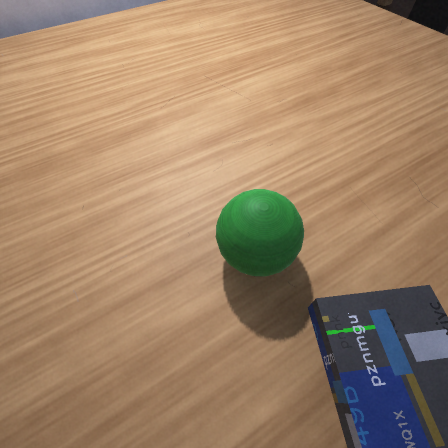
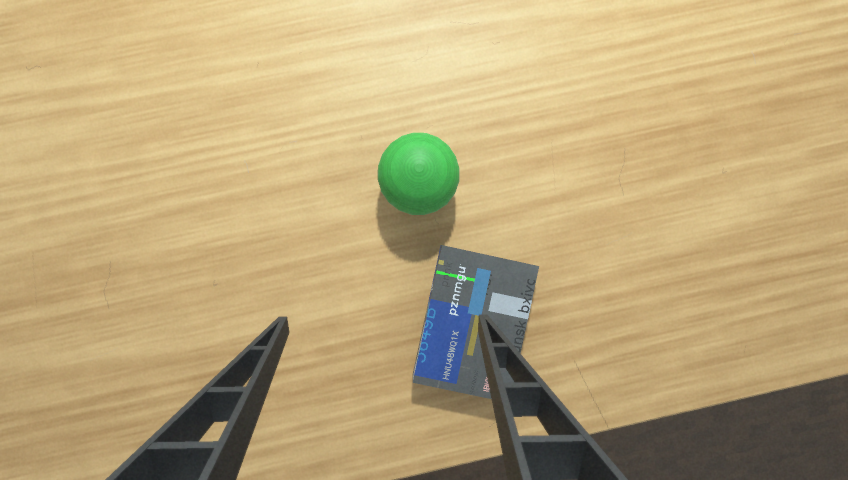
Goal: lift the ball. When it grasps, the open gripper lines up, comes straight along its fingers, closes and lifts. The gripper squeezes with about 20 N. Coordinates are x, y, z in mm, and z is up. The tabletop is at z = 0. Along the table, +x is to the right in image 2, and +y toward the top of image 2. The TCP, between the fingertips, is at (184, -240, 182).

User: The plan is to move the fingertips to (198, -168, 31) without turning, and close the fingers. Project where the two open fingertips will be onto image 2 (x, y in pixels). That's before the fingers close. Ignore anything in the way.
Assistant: (371, 176) and (466, 175)

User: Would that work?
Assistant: Yes.

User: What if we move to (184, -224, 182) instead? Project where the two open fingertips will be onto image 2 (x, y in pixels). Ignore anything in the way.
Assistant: (288, 276) and (478, 274)

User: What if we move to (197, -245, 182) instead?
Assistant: (326, 338) and (516, 336)

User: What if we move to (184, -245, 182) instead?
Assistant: (288, 340) and (478, 338)

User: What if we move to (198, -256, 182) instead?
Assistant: (328, 373) and (517, 370)
